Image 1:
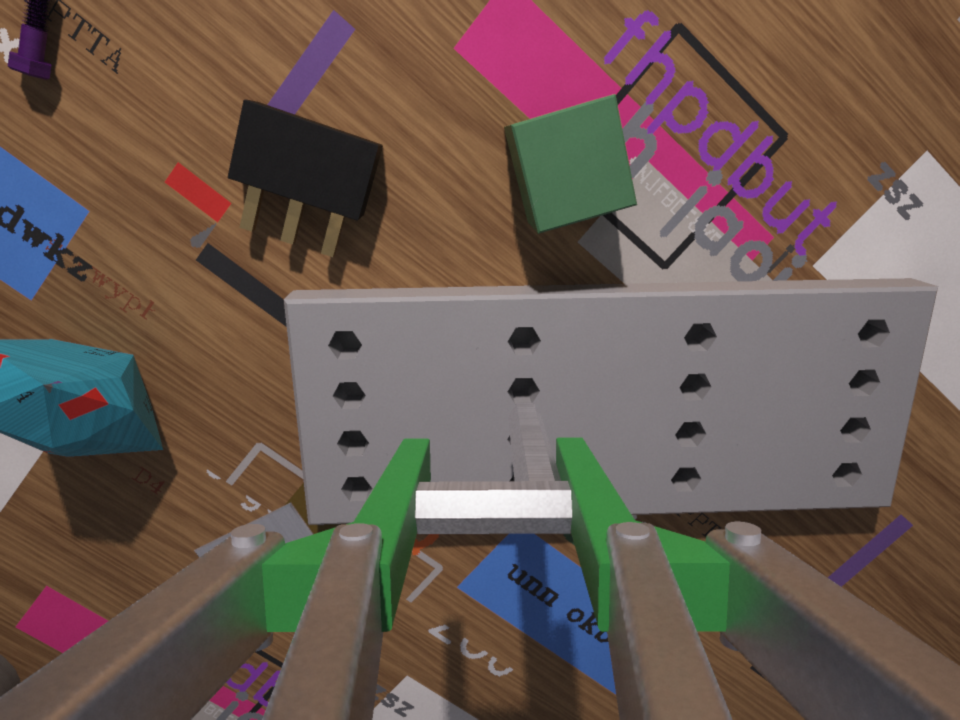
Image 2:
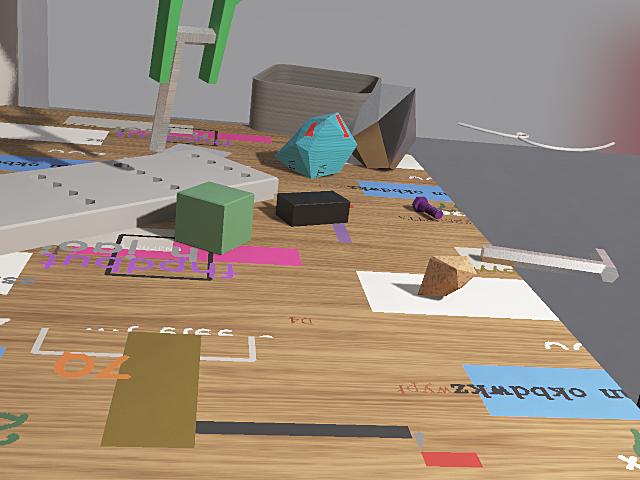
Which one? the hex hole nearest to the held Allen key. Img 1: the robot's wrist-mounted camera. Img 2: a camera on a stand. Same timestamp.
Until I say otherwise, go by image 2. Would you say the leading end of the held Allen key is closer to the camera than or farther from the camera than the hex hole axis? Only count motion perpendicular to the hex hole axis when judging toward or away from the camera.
Farther
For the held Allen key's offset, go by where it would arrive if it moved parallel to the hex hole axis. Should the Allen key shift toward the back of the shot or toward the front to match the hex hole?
Toward the front
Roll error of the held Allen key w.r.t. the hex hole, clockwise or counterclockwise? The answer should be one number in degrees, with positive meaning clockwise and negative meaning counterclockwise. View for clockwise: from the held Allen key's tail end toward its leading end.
0.0
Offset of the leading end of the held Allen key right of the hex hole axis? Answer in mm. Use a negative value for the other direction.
0.6
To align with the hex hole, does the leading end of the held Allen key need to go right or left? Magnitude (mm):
0.6 mm left
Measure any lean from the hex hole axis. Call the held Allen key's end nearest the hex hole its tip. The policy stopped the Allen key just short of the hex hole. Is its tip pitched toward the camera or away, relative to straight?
Its tip is pitched away from the camera.
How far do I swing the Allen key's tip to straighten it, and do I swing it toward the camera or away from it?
5.4°, toward the camera
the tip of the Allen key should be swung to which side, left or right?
right
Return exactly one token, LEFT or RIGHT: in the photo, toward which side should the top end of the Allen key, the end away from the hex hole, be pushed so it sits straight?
LEFT
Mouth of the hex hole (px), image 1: [523, 391]
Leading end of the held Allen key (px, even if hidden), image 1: [524, 416]
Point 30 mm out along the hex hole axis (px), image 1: [535, 432]
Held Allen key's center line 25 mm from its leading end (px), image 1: [530, 441]
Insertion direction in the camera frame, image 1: [-0.04, -0.32, 0.95]
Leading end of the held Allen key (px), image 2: [156, 150]
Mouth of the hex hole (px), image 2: [154, 179]
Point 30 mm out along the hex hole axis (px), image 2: [155, 128]
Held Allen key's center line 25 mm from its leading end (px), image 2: [163, 108]
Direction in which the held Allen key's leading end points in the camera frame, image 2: [-0.26, 0.88, 0.40]
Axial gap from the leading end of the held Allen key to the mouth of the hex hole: 17.0 mm
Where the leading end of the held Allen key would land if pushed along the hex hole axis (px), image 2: [155, 178]
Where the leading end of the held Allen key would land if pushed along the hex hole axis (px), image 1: [519, 394]
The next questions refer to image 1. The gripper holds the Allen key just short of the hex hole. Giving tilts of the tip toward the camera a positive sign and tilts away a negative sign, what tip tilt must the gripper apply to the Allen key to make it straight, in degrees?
+9.4°
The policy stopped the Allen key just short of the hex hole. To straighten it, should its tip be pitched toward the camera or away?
Its tip should be pitched toward the camera.
